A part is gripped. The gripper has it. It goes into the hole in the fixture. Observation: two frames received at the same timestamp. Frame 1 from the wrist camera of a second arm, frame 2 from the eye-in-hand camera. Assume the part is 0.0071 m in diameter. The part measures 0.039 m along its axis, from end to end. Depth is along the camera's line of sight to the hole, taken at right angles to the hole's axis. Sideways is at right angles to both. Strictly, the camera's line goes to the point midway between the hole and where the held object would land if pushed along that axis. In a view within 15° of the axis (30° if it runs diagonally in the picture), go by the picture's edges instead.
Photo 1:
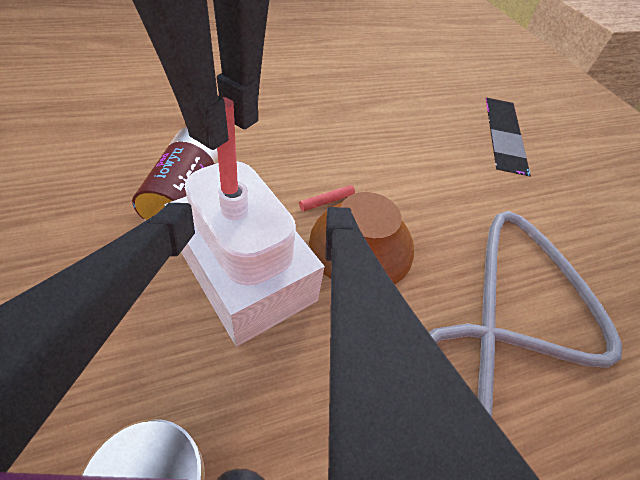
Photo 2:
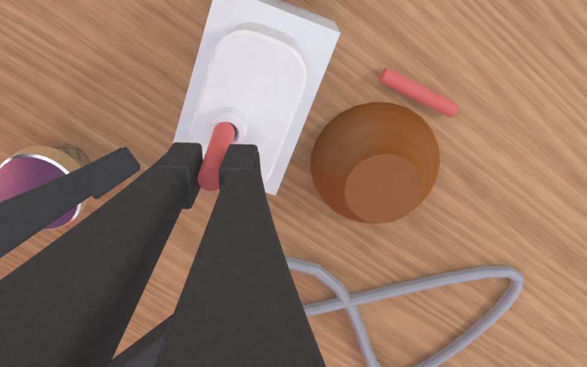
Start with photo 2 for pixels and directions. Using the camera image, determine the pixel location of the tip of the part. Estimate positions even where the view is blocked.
(224, 131)
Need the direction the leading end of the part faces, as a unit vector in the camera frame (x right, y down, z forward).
[-0.04, -0.42, 0.91]
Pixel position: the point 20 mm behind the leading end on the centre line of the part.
(218, 153)
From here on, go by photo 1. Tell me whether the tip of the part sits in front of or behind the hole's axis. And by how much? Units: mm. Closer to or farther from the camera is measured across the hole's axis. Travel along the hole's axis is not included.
Behind, 0.3 mm
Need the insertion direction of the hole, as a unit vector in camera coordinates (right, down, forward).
[-0.10, 0.63, 0.77]
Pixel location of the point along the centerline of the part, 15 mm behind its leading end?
(227, 159)
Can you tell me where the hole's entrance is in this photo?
(233, 190)
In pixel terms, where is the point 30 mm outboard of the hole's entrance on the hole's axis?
(227, 131)
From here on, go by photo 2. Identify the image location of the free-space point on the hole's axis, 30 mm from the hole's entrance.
(213, 169)
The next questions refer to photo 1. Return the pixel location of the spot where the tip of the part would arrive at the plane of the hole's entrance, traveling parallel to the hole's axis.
(229, 190)
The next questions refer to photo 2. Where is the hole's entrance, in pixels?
(227, 133)
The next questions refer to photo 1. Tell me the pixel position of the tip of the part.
(229, 188)
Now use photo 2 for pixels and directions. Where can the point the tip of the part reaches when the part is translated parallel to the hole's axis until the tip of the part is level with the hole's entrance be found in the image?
(224, 130)
